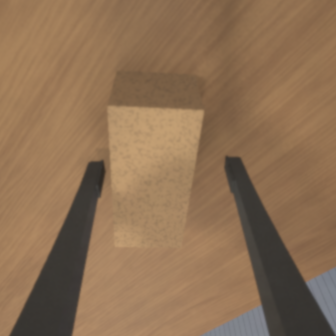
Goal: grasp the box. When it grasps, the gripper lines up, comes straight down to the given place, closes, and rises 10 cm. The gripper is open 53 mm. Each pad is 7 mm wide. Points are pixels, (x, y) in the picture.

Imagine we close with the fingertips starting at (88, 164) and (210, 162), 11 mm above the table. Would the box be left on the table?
No
